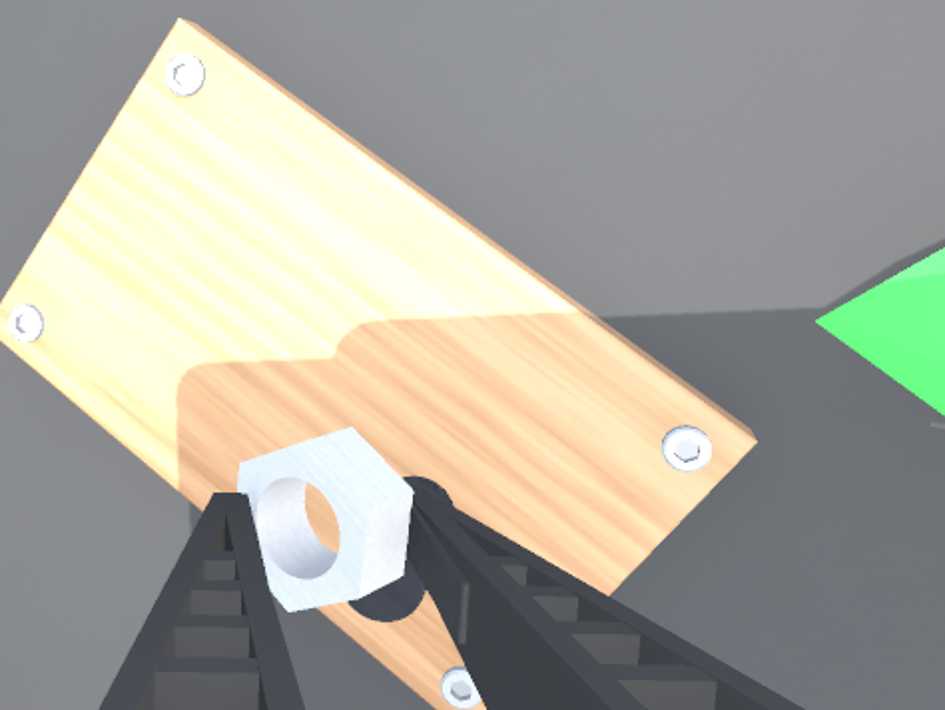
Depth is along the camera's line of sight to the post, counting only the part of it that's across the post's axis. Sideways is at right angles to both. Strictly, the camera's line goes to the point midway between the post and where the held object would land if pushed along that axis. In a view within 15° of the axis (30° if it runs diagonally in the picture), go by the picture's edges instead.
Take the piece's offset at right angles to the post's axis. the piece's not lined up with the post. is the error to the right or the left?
to the left
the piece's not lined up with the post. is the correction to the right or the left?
to the right
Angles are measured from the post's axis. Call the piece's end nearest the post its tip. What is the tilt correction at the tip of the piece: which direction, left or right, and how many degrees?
Left, 19°
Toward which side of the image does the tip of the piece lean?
Right
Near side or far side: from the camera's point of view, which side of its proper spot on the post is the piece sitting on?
Near side
